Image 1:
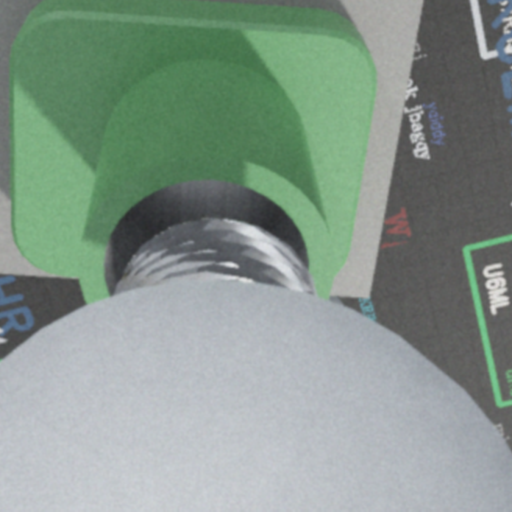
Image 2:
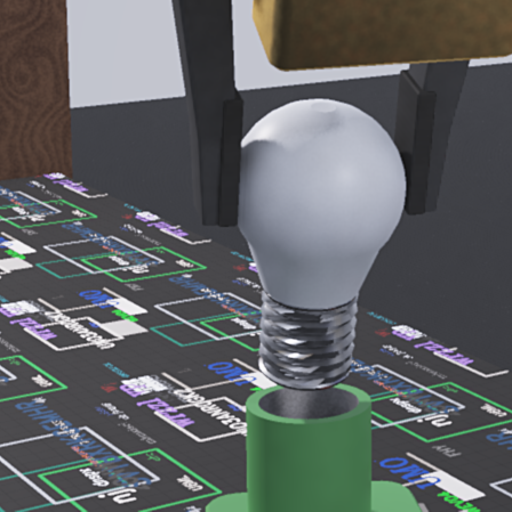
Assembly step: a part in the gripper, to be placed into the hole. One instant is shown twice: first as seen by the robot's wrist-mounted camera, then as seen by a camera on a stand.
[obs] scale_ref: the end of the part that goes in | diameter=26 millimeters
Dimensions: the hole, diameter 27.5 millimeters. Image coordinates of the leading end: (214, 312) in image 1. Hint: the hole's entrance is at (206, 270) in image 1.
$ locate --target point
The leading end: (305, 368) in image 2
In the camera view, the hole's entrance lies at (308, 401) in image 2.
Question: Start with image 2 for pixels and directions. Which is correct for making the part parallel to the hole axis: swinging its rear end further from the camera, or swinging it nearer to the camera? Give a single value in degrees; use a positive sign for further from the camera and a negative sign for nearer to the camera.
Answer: 12.9

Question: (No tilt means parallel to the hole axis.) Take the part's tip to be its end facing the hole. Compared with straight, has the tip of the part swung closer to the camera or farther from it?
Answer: farther

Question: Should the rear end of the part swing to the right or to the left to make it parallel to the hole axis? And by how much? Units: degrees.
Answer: left, 3.9 deg

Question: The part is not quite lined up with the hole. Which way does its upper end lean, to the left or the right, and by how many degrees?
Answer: To the right, 3.9°
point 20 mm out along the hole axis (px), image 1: (207, 366)
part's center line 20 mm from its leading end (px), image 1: (215, 386)
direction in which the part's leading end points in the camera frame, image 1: [0.04, -0.20, 0.98]
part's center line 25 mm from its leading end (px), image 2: (310, 287)
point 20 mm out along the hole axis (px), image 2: (308, 331)
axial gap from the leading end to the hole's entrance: 9.8 mm
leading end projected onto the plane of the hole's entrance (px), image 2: (305, 402)
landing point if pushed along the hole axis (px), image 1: (213, 269)

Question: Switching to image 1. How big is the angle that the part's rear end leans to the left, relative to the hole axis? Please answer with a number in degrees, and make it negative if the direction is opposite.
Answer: 0.5
